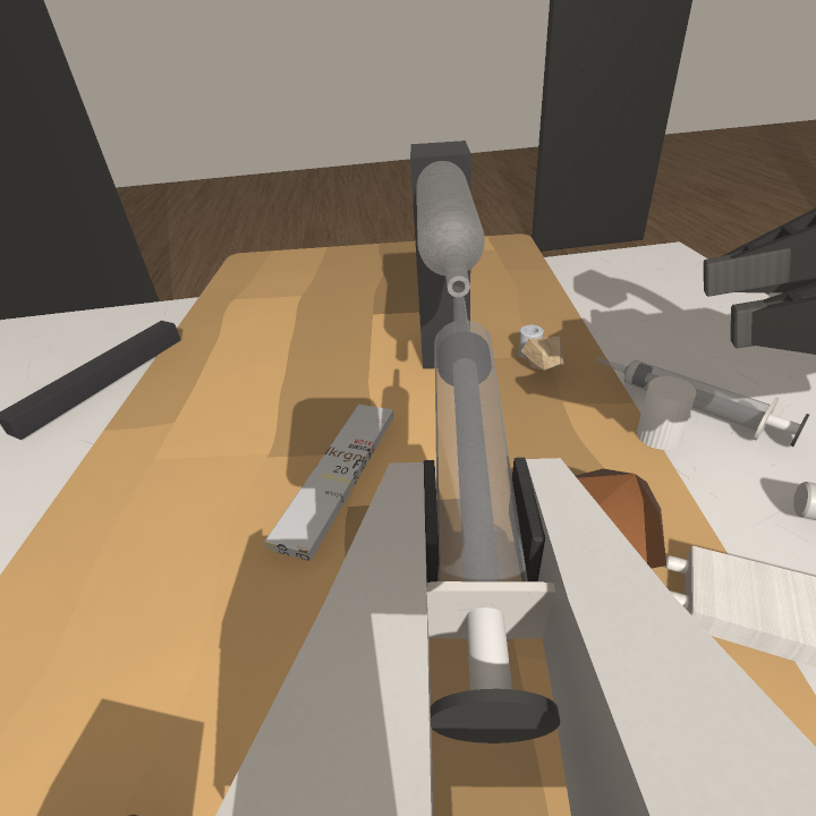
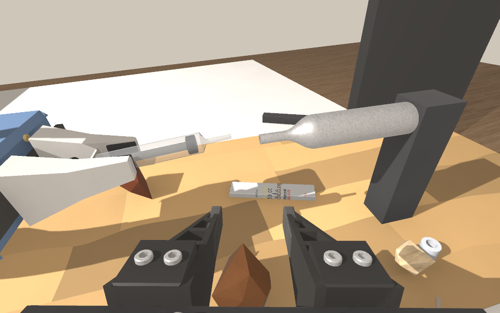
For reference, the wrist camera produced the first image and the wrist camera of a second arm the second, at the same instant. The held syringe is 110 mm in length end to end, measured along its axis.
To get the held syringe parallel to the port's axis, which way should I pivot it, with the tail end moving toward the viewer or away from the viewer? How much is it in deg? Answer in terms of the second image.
Toward, 4 degrees
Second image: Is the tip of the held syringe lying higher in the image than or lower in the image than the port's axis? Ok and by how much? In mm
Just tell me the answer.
Higher, 5 mm
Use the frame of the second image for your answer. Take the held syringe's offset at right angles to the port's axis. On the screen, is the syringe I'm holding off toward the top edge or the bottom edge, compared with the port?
top
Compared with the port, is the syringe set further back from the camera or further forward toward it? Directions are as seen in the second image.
Further forward
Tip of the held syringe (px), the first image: (459, 300)
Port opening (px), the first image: (458, 286)
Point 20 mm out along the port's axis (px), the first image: (463, 314)
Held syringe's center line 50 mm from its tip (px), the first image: (468, 419)
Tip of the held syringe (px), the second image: (231, 136)
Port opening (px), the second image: (259, 139)
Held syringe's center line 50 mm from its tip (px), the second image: (162, 151)
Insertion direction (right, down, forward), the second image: [0.97, -0.15, 0.16]
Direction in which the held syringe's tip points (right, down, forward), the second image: [0.97, -0.22, 0.08]
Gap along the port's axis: 21 mm
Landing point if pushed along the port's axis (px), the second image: (259, 132)
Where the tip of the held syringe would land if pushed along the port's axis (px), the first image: (454, 271)
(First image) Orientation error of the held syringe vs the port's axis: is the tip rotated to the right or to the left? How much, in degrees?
Right, 3 degrees
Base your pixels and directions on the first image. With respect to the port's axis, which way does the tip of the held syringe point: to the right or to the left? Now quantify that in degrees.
Right, 3 degrees
